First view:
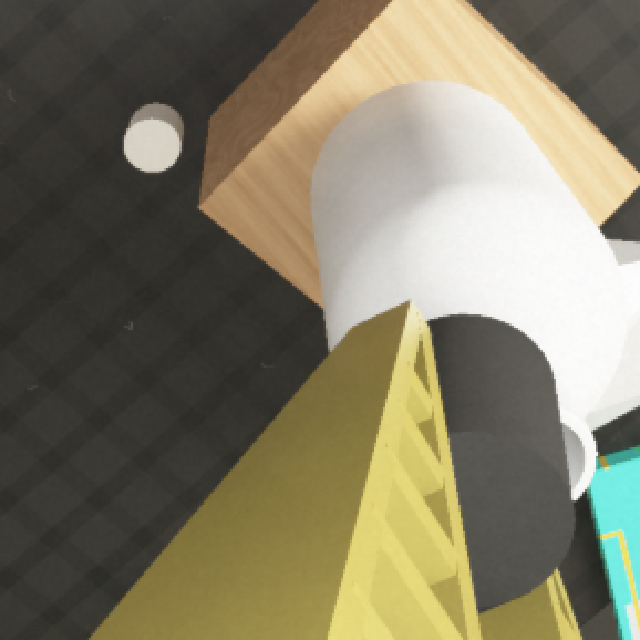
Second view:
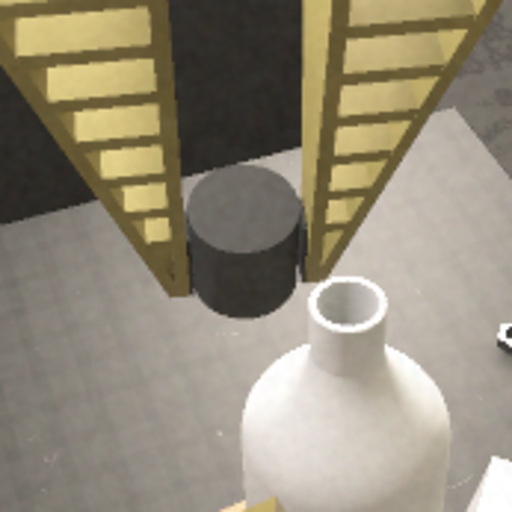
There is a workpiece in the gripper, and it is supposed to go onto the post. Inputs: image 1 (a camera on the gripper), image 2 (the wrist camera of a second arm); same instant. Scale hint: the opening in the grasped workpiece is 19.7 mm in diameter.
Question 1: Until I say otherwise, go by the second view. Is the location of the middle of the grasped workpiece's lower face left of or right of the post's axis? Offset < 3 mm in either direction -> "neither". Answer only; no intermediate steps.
left
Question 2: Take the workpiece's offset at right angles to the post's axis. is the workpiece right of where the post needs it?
no
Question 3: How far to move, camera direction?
5.4 mm away from the camera.
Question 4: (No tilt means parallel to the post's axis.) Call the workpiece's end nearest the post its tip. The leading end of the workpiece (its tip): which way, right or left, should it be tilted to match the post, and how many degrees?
Right, 2°
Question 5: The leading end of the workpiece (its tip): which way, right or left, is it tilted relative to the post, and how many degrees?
Left, 2°
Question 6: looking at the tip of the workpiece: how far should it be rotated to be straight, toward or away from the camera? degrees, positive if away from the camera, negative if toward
-10°
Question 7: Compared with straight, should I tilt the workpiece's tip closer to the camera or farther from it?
Closer to the camera.
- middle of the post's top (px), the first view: (535, 464)
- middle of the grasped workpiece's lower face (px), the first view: (464, 393)
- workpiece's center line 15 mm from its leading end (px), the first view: (465, 462)
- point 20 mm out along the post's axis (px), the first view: (566, 542)
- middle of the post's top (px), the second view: (348, 303)
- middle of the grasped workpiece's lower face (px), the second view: (244, 276)
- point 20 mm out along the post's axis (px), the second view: (349, 244)
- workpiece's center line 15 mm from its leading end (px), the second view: (244, 238)
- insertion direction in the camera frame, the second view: [0.03, 0.71, 0.70]
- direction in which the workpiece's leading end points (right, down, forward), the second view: [-0.01, 0.58, 0.81]
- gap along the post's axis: 15.7 mm
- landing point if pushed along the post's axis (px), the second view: (247, 321)
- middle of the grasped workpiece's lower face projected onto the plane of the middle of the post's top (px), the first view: (447, 341)
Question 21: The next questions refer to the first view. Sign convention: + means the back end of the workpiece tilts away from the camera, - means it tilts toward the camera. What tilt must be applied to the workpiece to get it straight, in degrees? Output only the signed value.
-2
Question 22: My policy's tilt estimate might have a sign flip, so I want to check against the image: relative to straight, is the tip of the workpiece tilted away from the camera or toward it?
The tip is tilted toward the camera.
